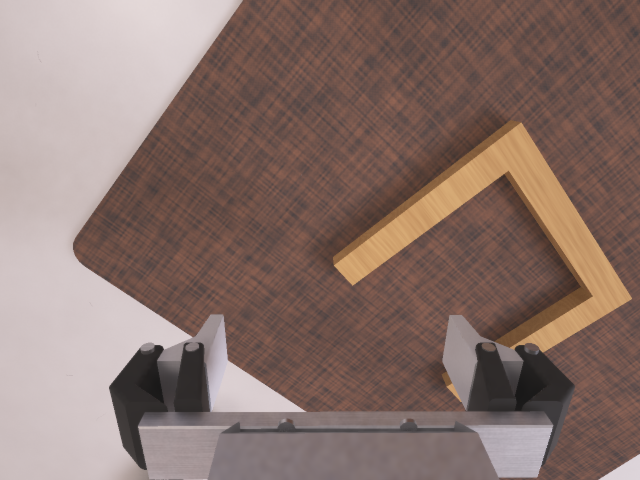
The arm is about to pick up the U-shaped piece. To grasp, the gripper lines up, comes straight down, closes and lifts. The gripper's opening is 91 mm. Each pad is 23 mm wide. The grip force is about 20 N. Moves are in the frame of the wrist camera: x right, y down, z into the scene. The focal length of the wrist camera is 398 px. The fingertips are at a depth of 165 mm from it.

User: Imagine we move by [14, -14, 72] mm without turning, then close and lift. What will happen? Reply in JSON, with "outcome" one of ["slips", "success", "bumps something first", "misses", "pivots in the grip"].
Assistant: {"outcome": "slips"}

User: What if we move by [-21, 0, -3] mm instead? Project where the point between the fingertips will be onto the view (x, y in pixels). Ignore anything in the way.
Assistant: [284, 340]

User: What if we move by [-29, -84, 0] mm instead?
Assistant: [265, 135]

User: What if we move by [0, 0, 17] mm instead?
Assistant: [334, 329]

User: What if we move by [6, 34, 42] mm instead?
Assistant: [343, 384]

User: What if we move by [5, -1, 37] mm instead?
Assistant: [343, 318]

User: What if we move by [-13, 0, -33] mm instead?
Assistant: [302, 363]

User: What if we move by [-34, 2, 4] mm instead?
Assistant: [256, 341]
